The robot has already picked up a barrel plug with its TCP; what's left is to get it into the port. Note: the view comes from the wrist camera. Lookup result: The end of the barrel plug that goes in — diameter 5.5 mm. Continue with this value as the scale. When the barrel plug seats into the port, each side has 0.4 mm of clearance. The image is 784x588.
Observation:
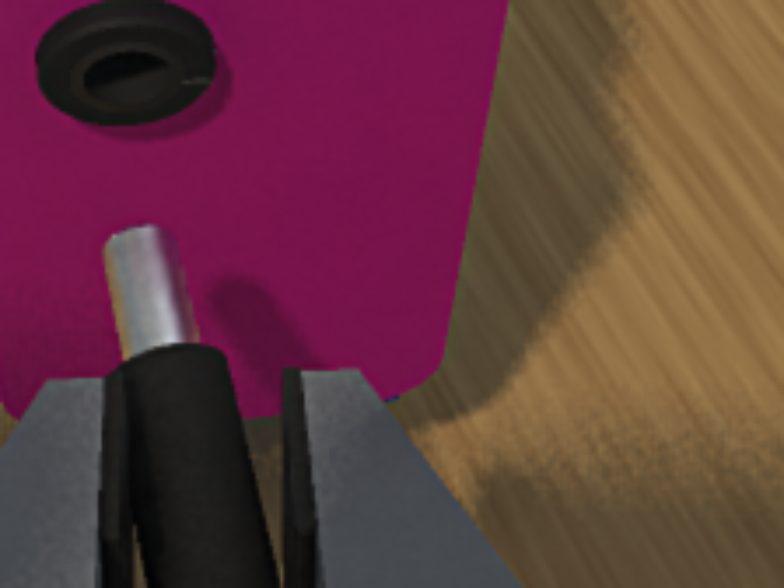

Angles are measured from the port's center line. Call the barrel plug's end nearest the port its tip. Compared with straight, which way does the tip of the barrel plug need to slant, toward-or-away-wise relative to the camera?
Away from the camera
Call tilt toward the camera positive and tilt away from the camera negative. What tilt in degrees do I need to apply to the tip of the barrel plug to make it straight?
-2.2°
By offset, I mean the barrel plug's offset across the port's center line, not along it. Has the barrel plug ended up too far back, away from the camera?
Yes
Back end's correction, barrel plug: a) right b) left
b
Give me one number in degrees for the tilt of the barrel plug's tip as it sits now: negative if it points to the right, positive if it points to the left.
+5.9°
